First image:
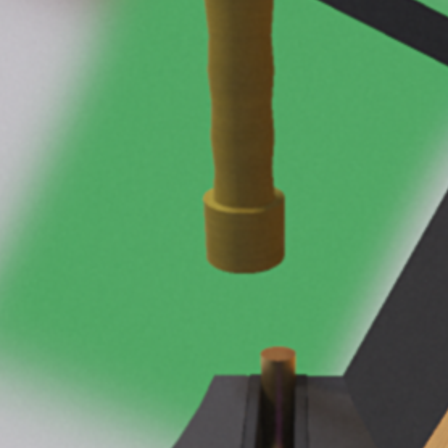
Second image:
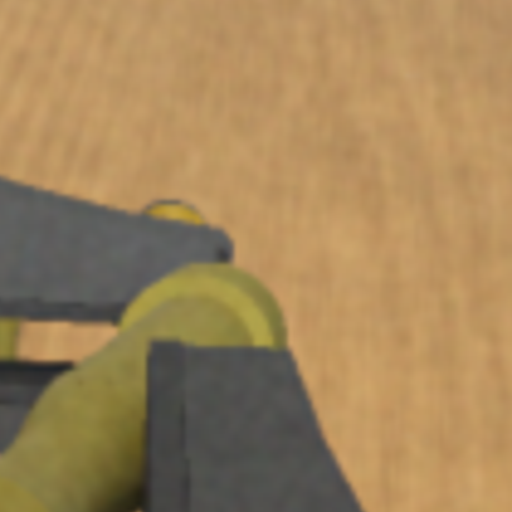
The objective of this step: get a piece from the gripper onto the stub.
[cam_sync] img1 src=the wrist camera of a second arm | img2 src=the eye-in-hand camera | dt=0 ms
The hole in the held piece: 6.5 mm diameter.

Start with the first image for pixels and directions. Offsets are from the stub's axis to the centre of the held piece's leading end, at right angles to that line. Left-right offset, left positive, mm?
5 mm
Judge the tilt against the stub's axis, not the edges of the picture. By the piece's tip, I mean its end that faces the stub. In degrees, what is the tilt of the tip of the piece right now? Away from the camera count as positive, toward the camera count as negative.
+10°
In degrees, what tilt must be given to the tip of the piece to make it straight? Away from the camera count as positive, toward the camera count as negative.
-10°
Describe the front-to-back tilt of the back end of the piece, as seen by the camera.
Leaning toward the camera
